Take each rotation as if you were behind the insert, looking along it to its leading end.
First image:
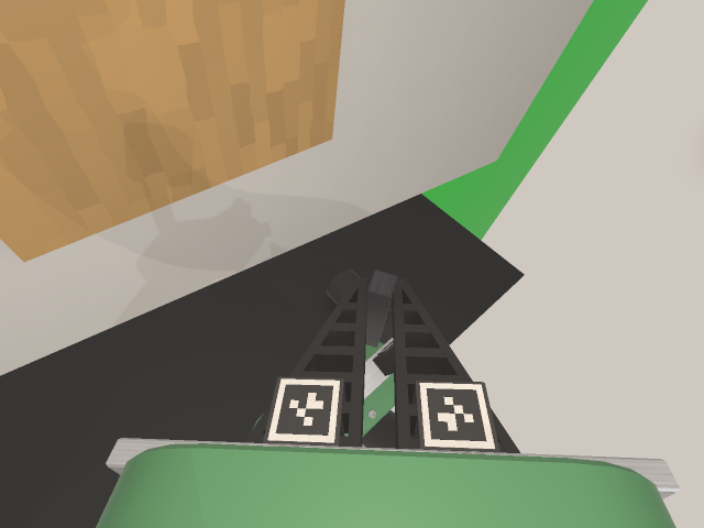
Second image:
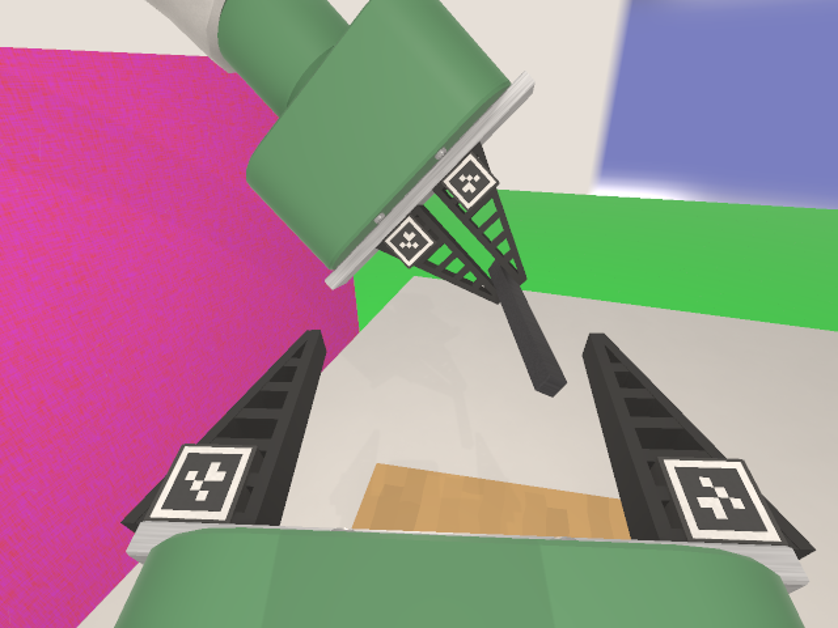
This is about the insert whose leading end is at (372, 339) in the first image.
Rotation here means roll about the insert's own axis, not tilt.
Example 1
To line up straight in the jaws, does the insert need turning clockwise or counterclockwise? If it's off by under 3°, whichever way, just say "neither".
Counterclockwise
